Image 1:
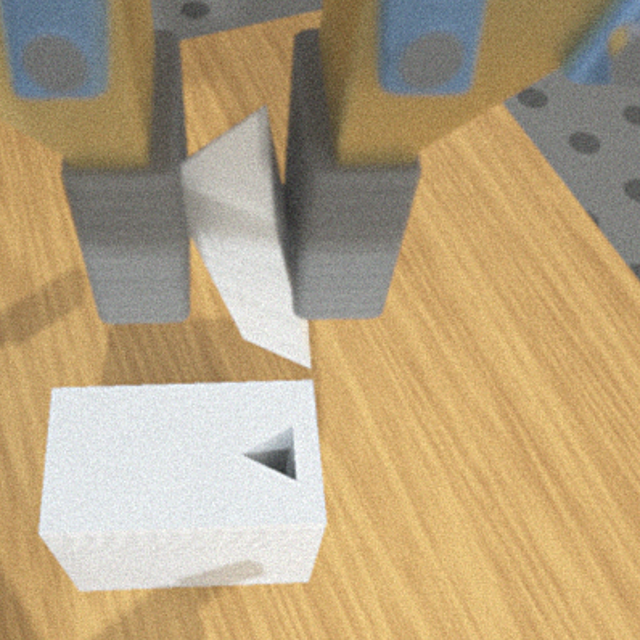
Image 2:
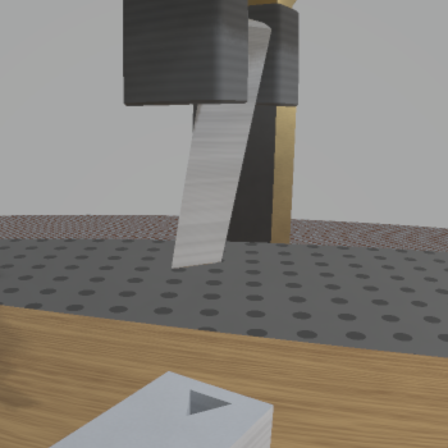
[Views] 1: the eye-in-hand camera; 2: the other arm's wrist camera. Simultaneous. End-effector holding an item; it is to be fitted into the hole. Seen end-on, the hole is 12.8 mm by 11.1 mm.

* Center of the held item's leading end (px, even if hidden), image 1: (287, 335)
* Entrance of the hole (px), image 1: (276, 453)
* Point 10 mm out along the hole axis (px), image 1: (279, 431)
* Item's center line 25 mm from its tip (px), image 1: (269, 280)
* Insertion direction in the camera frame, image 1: [-0.02, 0.47, 0.88]
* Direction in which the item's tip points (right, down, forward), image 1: [0.14, 0.18, 0.97]
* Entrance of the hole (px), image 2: (202, 402)
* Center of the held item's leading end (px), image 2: (190, 258)
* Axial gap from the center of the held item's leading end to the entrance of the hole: 0.037 m
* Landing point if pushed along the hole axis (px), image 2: (190, 397)
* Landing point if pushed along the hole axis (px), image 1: (276, 436)
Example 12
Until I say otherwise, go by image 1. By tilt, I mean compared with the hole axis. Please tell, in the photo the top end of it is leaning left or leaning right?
left
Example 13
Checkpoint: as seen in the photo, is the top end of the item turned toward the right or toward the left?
left
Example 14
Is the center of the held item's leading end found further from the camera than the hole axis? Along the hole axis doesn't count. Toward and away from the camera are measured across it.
Yes
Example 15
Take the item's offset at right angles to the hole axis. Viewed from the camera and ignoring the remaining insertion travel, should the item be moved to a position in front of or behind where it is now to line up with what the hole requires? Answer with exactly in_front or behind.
in_front
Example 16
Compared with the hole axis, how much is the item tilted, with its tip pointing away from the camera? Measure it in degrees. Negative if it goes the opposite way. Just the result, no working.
+18
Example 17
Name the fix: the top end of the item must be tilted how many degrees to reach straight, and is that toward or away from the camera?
18 degrees away from the camera
